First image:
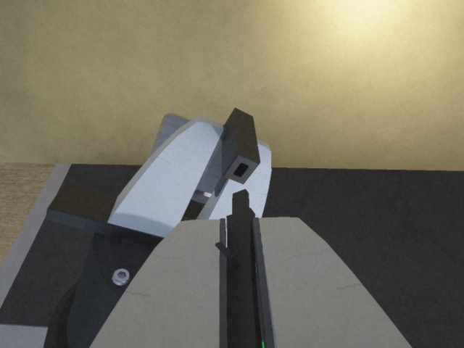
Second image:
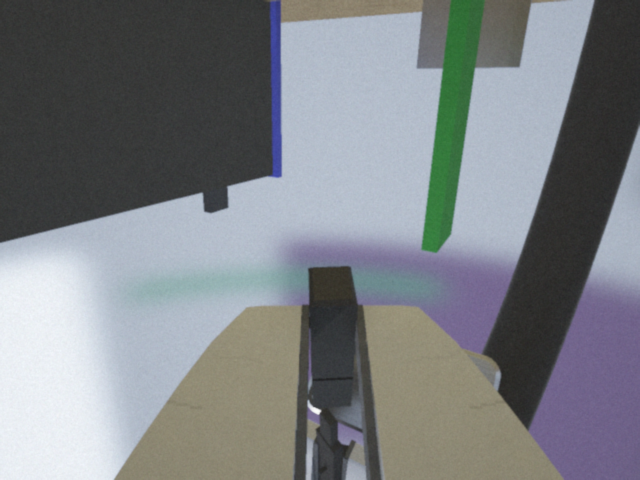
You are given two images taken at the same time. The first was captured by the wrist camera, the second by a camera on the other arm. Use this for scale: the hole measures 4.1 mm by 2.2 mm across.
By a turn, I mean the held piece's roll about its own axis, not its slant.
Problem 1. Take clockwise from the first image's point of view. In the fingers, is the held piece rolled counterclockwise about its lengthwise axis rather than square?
yes

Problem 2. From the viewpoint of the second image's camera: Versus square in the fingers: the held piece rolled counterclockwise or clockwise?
clockwise

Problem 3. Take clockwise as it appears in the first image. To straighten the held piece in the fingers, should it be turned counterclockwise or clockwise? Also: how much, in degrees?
28 degrees clockwise

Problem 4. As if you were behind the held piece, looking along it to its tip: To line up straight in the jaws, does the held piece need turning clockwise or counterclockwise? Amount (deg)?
28 degrees clockwise
